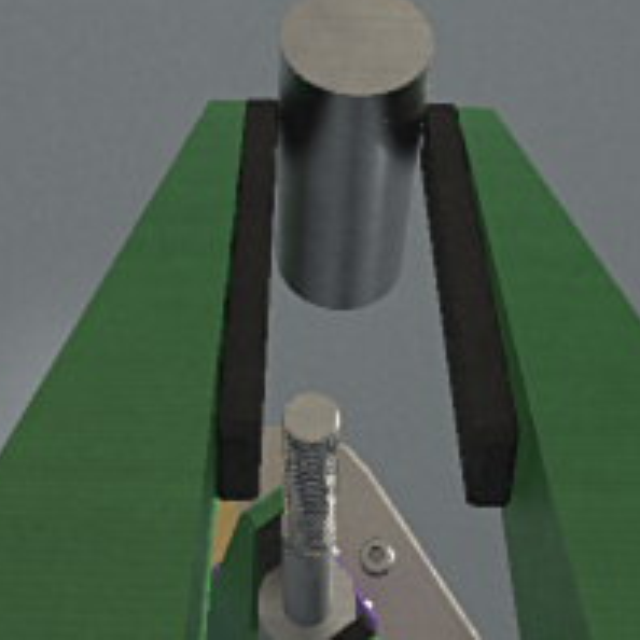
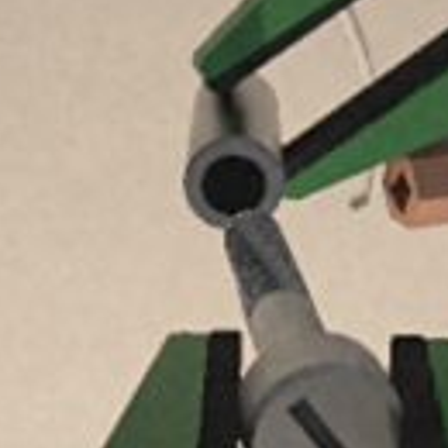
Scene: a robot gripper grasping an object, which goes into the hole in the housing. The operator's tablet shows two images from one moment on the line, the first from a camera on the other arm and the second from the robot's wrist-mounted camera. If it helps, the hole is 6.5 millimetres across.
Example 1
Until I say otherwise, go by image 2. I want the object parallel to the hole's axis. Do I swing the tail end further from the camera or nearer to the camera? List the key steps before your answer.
Tip at (252, 237)
30 mm back along its center line: (317, 415)
If it were straight, that would be at (255, 443)
The difference has a component of 25.6 px nearer to the camera
At about 14.91 px/mm, that's 25.6 / 14.91 = 1.7 mm
Its tail end leans asin(1.7 / 30) = 3° that way, so its tip points further from the camera
=> Further
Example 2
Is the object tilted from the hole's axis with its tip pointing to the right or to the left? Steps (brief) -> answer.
Tip at (252, 237)
30 mm back along its center line: (317, 415)
If it were straight, that would be at (255, 443)
The difference has a component of 61.7 px to the right
At about 16.93 px/mm, that's 61.7 / 16.93 = 3.6 mm
Its tail end leans asin(3.6 / 30) = 7° that way, so its tip points to the left
=> Left
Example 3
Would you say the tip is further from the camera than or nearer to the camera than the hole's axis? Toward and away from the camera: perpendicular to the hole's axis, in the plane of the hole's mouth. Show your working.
Image 2: tip at (252, 237), hole at (234, 185)
Image 1: tip at (311, 415), hole at (339, 255)
Let g be the gap along the axis, d the offset away from image 2's camera, and s the offset to the right in image 2
s ≈ 1.7 mm
In image 2 it looks 4.2 mm out along the axis: 0.36 g + 0.93 d - 0.02 s = 4.2
In image 1 it looks 13.1 mm out along the axis: 0.56 g - 0.5 d + 0.66 s = 13.1
Solving: g = 18.9 mm, d = -2.8 mm
=> Nearer
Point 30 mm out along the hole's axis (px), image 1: (324, 445)
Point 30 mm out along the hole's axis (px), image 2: (230, 334)
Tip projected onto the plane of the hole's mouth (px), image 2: (251, 157)
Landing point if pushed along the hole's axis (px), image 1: (319, 289)
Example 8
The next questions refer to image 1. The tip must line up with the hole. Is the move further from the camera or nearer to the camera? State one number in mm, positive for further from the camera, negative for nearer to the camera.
3.1
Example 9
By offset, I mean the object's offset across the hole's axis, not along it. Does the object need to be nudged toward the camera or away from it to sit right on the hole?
Away from it
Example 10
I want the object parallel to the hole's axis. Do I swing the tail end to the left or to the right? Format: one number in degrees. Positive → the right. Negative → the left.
-1
